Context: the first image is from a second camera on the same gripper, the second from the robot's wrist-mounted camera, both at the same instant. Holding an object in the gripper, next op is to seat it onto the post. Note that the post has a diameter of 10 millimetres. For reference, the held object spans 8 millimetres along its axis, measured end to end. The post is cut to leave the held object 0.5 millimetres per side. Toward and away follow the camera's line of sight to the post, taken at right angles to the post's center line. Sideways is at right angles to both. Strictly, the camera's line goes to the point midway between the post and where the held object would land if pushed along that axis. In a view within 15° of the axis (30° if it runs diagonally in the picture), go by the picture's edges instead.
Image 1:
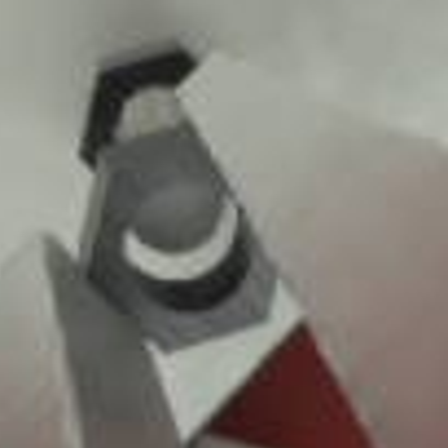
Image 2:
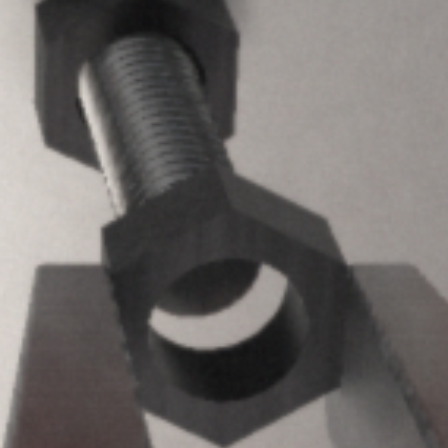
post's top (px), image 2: [198, 263]
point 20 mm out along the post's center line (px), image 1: [180, 262]
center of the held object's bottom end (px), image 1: [175, 218]

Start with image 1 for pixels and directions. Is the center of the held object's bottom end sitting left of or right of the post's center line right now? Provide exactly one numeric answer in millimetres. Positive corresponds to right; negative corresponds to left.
0

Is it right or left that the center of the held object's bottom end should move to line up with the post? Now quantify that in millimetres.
0 mm
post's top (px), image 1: [172, 201]

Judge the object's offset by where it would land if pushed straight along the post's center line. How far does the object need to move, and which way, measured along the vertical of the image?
1 mm toward the top

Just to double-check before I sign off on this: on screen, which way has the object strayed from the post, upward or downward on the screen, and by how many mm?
Downward, 1 mm
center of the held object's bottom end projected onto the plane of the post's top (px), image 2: [203, 256]
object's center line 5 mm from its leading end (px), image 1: [183, 235]
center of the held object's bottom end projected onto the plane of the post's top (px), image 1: [174, 208]

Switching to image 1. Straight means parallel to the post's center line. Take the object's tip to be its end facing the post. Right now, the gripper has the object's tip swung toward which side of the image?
Left

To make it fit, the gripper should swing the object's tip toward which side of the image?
Right

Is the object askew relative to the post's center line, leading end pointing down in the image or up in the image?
up
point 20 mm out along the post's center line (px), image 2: [247, 412]
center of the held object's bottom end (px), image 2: [211, 280]
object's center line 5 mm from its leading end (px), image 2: [220, 309]
